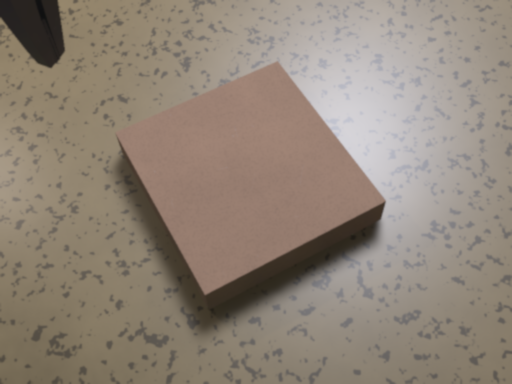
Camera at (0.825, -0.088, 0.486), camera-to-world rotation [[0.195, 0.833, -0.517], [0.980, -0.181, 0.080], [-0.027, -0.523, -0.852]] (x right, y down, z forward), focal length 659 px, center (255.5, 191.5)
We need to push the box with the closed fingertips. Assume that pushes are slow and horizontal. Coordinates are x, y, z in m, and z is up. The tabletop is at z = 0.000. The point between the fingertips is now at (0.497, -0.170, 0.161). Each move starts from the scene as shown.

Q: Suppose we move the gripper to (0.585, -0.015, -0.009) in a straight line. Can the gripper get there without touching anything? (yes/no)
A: no

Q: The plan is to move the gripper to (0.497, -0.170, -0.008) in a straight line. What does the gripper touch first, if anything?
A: The table
